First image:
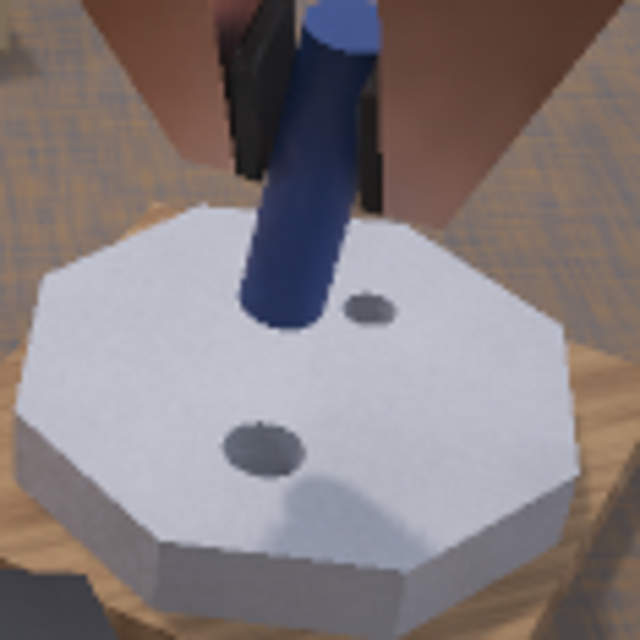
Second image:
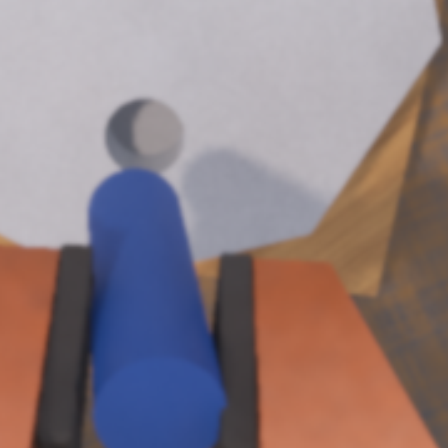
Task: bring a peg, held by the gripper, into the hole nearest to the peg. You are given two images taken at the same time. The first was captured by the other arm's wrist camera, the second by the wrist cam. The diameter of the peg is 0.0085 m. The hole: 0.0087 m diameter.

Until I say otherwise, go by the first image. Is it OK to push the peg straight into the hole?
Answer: Not yet. Tilt the peg's rear end 5° to the left and 3° away from the viewer, pivoting on its leading end. Then push it straight in.
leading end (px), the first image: [281, 301]
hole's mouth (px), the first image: [264, 449]
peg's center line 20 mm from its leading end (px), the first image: [322, 141]
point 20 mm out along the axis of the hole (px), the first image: [285, 303]
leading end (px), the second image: [134, 212]
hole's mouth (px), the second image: [144, 137]
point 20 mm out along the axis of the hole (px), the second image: [137, 204]
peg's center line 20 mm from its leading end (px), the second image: [147, 317]
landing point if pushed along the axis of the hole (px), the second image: [141, 142]
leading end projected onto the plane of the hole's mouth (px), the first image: [259, 452]

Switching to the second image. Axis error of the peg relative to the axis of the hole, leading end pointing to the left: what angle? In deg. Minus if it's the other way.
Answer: 5

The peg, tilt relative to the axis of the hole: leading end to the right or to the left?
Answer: left
